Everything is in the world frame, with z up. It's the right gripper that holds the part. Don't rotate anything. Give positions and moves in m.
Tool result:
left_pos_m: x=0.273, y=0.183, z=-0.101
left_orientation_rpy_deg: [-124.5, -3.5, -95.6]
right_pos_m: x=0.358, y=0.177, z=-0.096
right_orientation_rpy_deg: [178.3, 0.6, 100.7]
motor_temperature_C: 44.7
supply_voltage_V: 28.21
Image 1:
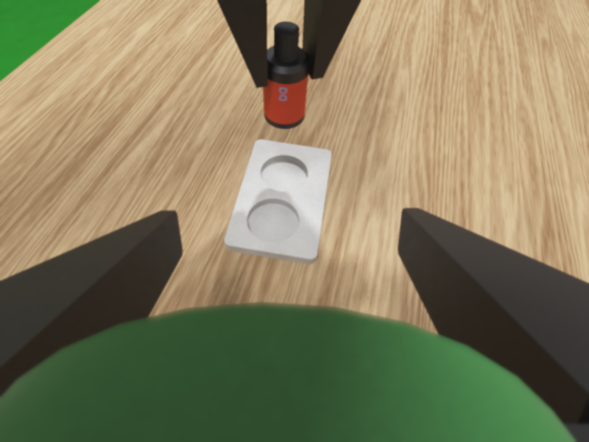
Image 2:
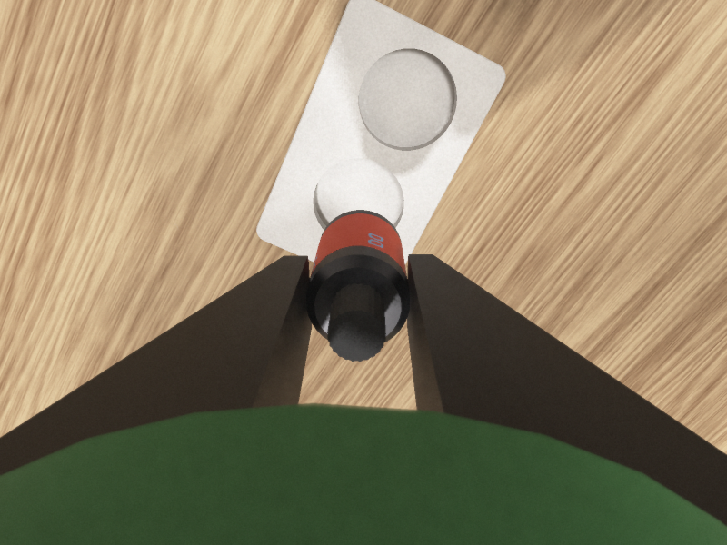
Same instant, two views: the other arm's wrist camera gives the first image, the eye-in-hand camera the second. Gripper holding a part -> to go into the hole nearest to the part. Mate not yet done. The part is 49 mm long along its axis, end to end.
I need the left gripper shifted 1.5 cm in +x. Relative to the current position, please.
x=0.015, y=0.000, z=0.000
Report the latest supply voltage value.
28.21 V
